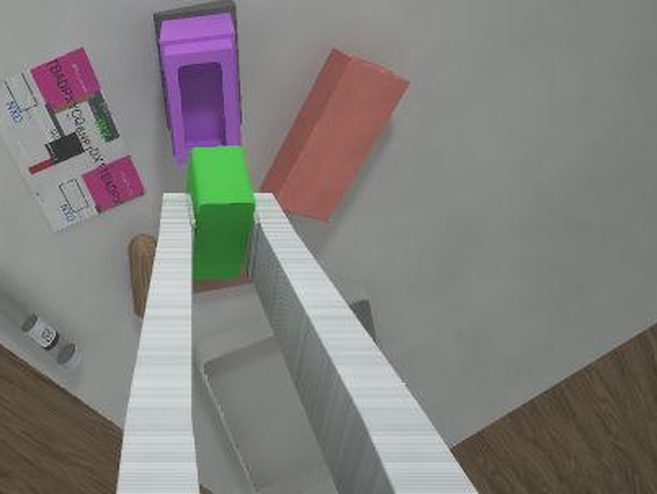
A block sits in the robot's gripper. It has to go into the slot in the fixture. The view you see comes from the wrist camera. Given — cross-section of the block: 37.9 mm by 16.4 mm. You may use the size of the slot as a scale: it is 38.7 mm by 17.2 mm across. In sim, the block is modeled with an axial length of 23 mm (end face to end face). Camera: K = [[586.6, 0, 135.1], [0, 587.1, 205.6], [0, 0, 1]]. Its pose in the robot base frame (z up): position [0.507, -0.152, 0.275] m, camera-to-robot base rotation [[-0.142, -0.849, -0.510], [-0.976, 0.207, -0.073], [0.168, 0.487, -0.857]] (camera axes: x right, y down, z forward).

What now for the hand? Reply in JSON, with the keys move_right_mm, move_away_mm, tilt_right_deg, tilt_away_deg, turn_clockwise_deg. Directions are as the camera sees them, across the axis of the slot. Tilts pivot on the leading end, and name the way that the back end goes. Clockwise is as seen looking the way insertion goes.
{"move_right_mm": -0.9, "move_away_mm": -4.6, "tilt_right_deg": -5, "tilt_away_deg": -18, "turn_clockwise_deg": -9}

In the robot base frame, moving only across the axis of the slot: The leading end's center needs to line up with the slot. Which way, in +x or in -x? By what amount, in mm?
4.6 mm +x

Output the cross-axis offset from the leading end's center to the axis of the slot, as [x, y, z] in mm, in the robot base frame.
[4.6, 0.8, -0.2]

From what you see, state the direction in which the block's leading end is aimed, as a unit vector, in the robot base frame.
[0.31, -0.16, -0.94]

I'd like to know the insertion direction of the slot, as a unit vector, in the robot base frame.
[0.00, -0.24, -0.97]

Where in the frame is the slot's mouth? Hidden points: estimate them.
[203, 109]

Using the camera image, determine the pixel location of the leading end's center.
[210, 188]

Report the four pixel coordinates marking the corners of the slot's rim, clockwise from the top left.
[176, 66], [221, 61], [227, 150], [186, 154]

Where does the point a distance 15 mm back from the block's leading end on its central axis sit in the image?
[216, 224]

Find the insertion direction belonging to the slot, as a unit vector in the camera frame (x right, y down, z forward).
[0.08, -0.52, 0.85]

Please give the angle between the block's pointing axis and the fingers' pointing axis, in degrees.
19

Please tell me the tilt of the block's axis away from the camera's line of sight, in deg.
48

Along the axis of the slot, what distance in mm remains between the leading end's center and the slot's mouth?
56.5 mm

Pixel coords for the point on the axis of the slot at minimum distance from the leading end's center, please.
[207, 176]

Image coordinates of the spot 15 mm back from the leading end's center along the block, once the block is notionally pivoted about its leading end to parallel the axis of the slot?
[212, 213]

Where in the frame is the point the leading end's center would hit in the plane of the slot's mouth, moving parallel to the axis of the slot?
[206, 120]
